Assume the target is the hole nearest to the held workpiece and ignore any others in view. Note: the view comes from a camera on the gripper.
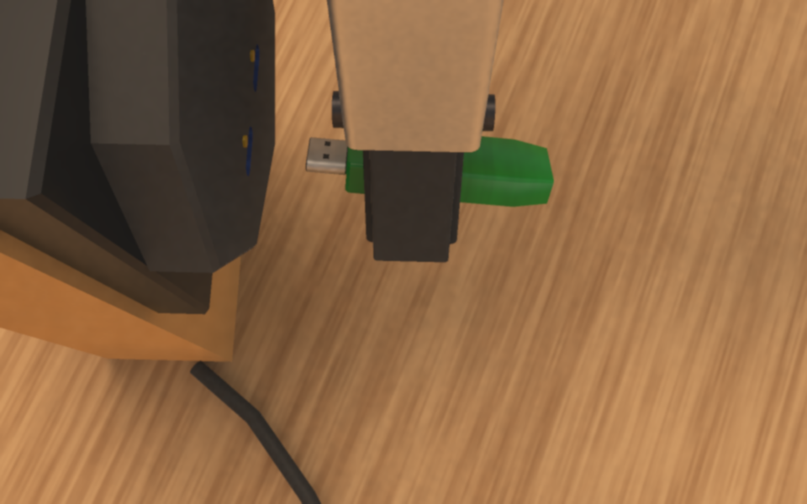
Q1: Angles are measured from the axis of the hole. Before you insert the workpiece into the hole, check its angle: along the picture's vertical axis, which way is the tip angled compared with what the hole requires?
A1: Up

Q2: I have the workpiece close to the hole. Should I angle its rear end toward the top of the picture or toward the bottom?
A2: Top

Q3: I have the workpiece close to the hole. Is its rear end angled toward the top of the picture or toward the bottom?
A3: Bottom

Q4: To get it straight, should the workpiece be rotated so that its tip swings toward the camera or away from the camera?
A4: Away from the camera

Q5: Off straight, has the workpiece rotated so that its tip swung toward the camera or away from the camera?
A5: Toward the camera

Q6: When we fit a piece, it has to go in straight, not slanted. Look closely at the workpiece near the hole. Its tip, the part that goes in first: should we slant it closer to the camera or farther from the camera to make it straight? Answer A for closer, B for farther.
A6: B
